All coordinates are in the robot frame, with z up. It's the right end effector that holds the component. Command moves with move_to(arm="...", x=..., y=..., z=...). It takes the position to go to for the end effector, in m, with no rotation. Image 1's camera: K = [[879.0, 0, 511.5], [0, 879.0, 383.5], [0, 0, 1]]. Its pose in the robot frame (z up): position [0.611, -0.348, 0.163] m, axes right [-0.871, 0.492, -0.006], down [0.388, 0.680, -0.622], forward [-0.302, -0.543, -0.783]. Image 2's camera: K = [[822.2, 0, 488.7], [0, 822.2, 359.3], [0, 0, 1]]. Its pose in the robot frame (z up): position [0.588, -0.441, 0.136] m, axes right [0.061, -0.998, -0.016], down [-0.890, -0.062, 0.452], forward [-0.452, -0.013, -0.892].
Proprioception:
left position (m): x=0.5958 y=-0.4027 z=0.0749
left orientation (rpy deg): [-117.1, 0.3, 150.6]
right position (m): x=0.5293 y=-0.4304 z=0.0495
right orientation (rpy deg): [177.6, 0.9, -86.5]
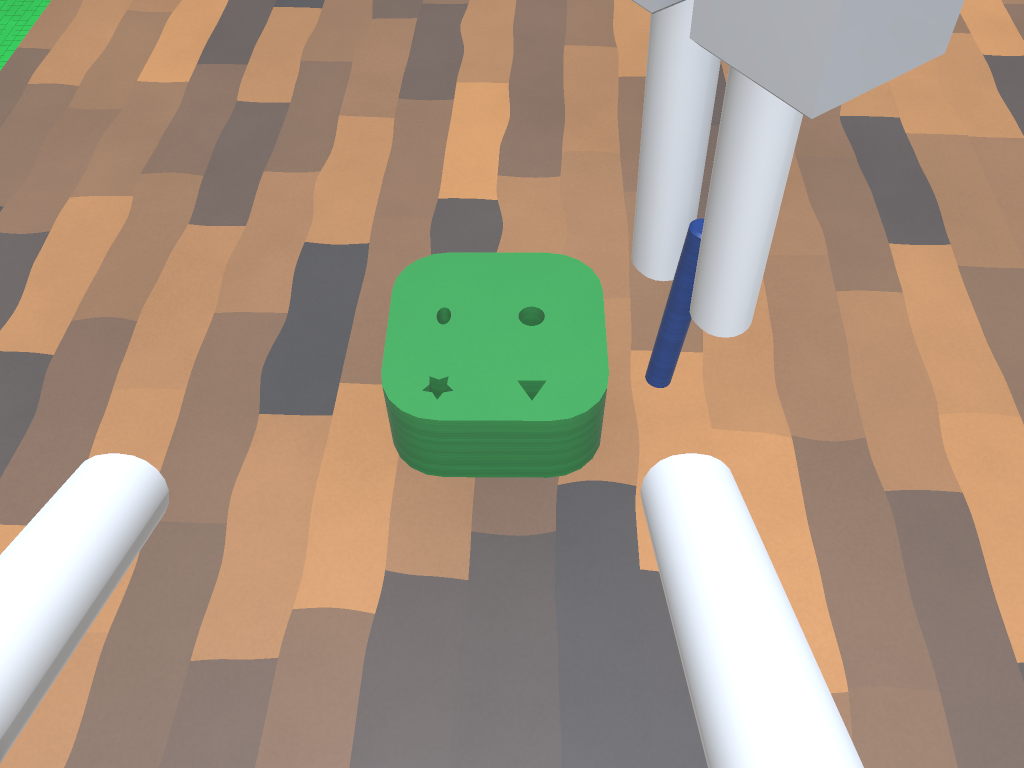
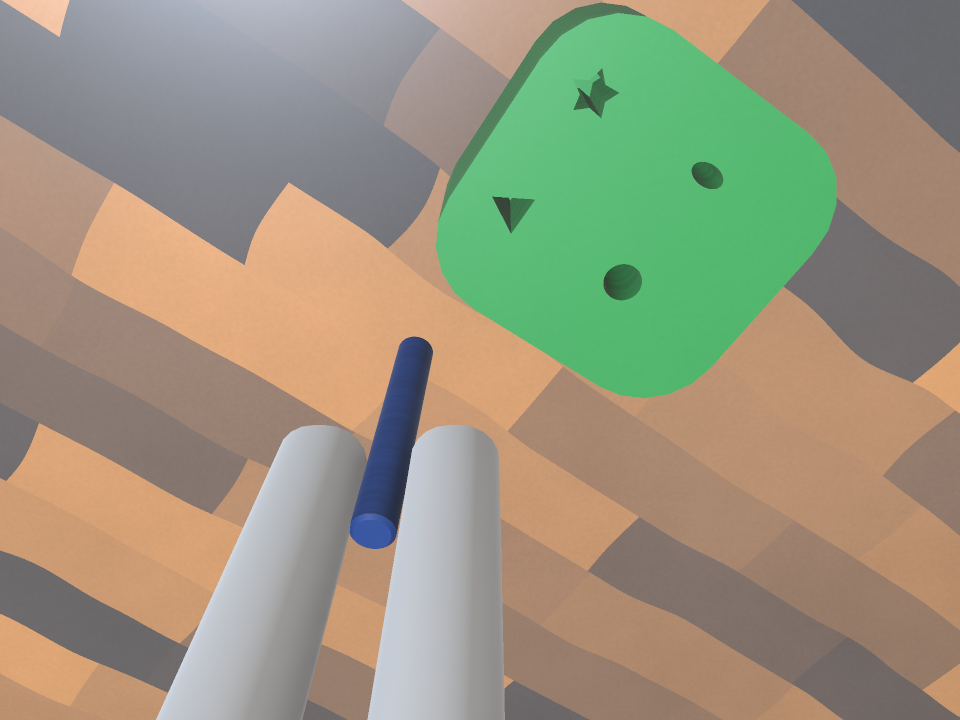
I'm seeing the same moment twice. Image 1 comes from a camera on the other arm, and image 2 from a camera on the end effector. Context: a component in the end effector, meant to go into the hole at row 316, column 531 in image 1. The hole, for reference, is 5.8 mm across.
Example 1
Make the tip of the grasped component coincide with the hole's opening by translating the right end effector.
move_to(arm="right", x=0.5411, y=-0.4607, z=0.0462)
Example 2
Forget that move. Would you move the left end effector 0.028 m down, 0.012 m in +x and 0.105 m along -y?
move_to(arm="left", x=0.6078, y=-0.5077, z=0.0469)
